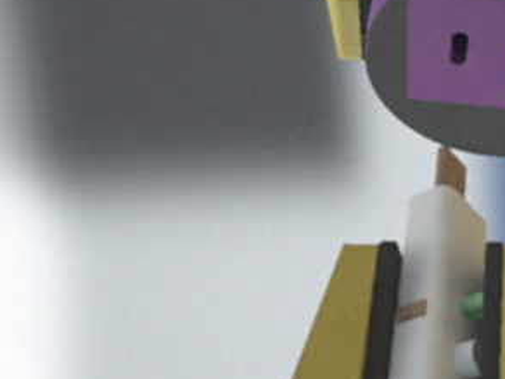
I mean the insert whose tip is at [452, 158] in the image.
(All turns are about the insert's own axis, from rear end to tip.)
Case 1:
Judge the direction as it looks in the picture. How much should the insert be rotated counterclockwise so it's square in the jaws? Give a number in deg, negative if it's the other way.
-29

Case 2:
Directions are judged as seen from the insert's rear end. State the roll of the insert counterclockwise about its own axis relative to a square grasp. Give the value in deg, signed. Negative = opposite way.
29
